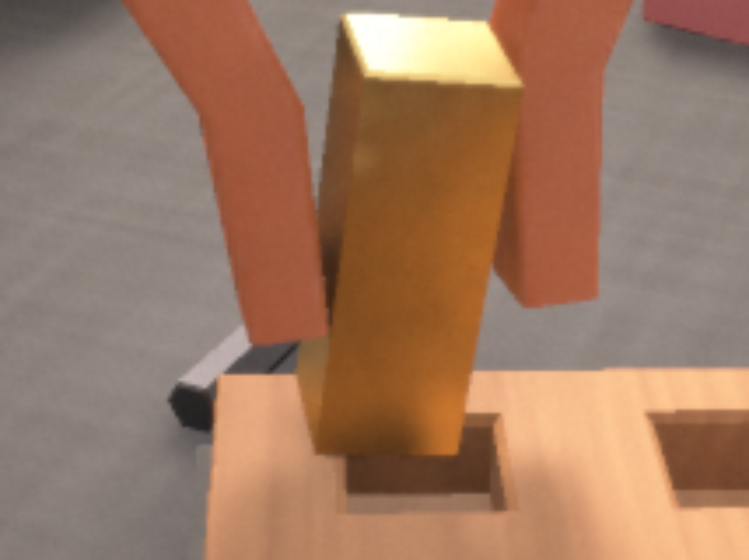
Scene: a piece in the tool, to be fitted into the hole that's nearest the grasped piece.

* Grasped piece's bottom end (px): [373, 418]
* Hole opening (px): [422, 461]
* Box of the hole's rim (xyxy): [343, 418, 508, 508]
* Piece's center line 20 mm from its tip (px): [396, 267]
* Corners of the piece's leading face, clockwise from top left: [300, 382], [425, 384], [450, 456], [318, 455]
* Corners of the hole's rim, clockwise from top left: [343, 420], [493, 418], [508, 505], [346, 508]
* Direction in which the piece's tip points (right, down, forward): [-0.15, 0.85, 0.51]
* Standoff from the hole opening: 1.2 mm
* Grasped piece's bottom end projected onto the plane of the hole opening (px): [373, 427]
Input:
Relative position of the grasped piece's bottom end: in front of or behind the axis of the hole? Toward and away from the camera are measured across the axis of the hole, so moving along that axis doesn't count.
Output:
Behind
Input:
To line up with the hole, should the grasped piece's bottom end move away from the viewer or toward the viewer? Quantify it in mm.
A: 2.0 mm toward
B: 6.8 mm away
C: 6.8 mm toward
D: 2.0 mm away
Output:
C
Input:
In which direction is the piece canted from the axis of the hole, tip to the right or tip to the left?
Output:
Left
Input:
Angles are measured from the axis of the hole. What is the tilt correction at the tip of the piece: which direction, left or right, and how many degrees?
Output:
Right, 7°
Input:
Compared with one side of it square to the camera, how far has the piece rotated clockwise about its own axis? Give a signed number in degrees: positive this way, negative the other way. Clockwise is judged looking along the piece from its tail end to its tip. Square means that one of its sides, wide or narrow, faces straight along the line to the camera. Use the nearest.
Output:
-14
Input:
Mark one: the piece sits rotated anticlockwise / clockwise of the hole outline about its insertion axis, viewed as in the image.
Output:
anticlockwise
